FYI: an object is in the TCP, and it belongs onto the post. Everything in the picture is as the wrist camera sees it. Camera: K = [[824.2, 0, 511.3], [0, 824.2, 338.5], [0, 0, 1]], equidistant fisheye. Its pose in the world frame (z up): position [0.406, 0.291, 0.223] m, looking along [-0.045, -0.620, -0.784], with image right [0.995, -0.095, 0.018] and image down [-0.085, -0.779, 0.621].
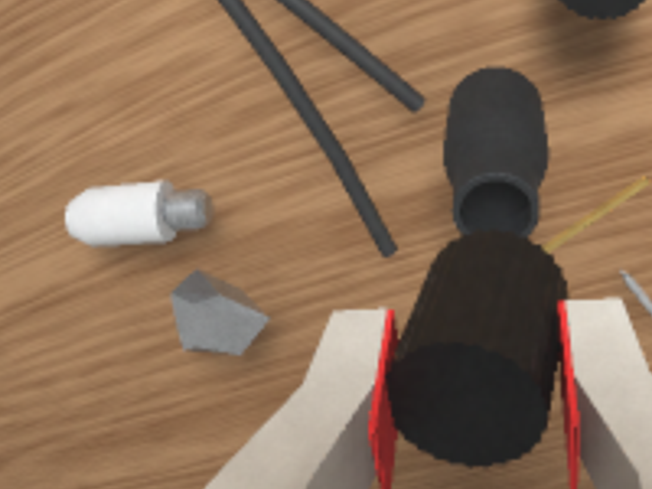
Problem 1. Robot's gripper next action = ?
Swing the object's back end 10° right, pivoting on its leading end. Move the object 6 mm farther from the camera. Then slide it straight on.

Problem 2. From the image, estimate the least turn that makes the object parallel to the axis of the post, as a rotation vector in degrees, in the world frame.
[1, 10, 0]

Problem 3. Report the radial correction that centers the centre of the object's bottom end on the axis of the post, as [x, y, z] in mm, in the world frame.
[-0.8, -5.6, 0.0]
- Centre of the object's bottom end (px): (497, 291)
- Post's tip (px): (496, 212)
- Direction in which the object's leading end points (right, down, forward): [0.15, -0.61, 0.78]
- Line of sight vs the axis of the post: 30°
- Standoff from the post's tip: 39 mm
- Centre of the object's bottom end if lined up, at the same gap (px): (496, 315)
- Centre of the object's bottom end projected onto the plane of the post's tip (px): (497, 190)
